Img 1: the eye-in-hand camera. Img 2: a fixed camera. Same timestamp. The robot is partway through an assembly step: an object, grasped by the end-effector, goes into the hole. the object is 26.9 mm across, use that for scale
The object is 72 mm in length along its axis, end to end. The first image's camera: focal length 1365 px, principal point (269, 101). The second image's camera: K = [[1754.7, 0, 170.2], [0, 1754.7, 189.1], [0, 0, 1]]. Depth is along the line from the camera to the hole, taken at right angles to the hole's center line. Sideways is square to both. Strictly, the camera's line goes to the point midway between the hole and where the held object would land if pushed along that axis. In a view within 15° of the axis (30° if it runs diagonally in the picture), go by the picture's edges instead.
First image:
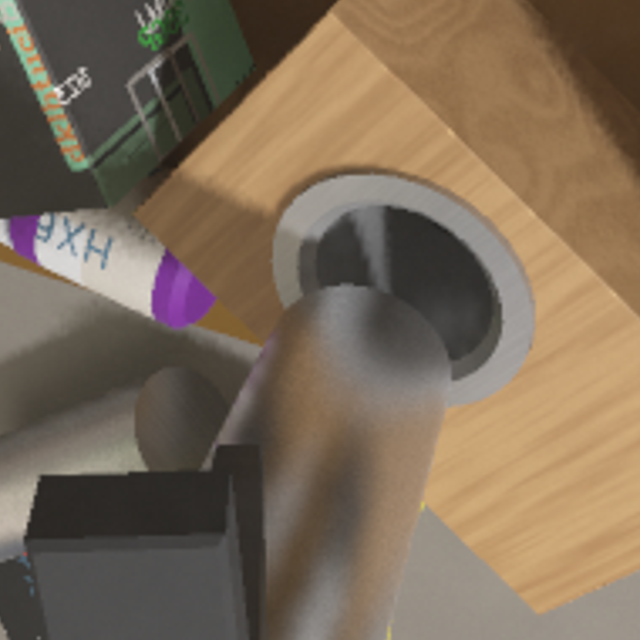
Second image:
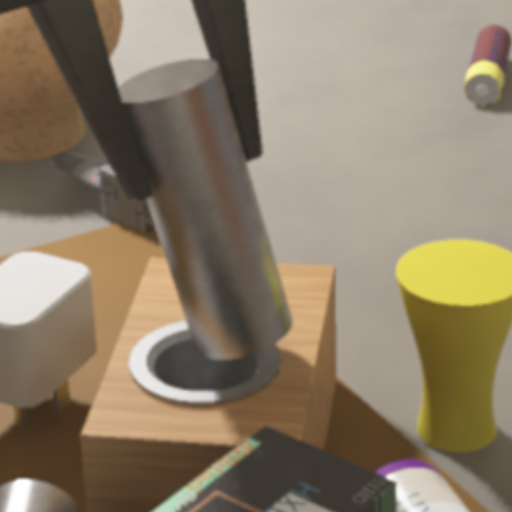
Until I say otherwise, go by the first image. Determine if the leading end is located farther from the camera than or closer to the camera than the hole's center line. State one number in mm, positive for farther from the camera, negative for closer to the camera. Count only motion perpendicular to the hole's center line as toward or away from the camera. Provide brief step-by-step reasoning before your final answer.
The first image: leading end at (358, 368), hole at (396, 295)
The second image: leading end at (243, 332), hole at (205, 358)
Let g be the gap along the axis, d the offset away from the first image's camera, and s the offset to the right in the first image
s ≈ 1.1 mm
In the first image it looks 11.8 mm out along the axis: 0.68 g + 0.73 d = 11.8
In the second image it looks 10.3 mm across the axis (right is positive): 1.0 d - 0.07 s = 10.3
Solving: g = 6.2 mm, d = 10.4 mm
=> 10.4

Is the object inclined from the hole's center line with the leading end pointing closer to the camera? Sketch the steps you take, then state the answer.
Leading end at (358, 368)
30 mm back along its center line: (309, 496)
If it were straight, that would be at (264, 513)
The difference has a component of 34.1 px closer to the camera
At about 5.04 px/mm, that's 34.1 / 5.04 = 6.8 mm
Its rear end leans asin(6.8 / 30) = 13° that way, so its leading end points farther from the camera
=> No

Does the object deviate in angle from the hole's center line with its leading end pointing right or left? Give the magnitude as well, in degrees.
7° left
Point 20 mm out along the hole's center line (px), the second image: (202, 292)
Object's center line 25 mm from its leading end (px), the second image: (217, 248)
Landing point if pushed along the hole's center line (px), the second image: (244, 352)
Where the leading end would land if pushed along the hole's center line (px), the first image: (374, 343)

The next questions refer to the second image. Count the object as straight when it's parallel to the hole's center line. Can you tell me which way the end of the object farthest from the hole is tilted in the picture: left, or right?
Left

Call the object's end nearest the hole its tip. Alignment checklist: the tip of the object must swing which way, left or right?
left

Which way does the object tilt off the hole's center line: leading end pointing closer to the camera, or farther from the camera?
Closer
